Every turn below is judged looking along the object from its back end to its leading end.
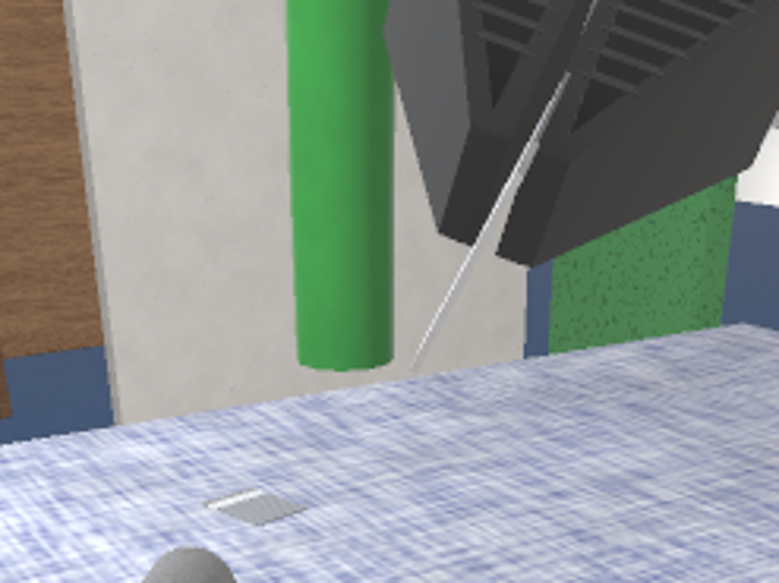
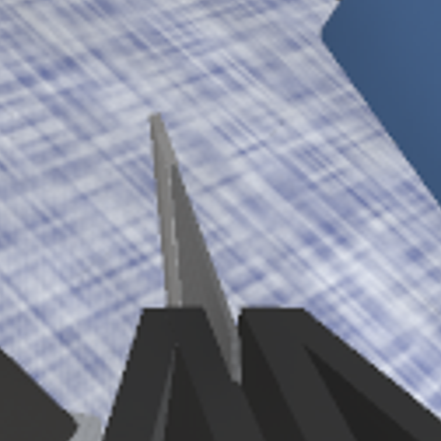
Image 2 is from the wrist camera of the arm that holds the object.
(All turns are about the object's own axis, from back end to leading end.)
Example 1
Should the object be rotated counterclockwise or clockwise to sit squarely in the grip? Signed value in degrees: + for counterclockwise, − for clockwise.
-10
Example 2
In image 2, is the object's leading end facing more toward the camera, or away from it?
away
